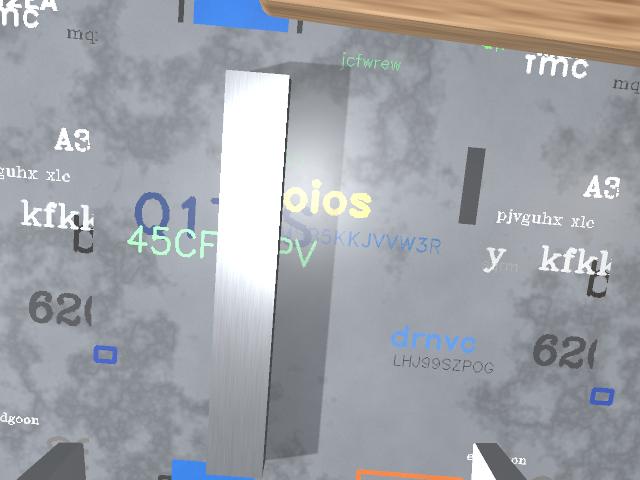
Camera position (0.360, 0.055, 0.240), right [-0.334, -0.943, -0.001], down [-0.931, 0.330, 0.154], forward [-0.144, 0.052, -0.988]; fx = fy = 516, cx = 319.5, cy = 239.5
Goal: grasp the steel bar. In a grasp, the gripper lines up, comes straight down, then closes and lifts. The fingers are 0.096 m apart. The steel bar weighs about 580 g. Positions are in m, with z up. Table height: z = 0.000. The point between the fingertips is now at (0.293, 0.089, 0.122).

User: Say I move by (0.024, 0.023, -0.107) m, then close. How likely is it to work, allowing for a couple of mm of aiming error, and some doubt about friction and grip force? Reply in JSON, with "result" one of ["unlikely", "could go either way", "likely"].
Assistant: {"result": "could go either way"}

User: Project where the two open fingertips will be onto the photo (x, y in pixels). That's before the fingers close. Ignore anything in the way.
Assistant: (124, 293) and (339, 293)

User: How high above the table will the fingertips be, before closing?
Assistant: 0.015 m
